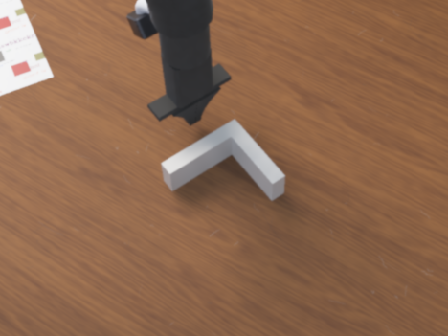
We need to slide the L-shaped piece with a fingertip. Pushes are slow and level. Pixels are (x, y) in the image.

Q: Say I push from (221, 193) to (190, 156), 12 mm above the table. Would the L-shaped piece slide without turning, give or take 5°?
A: No
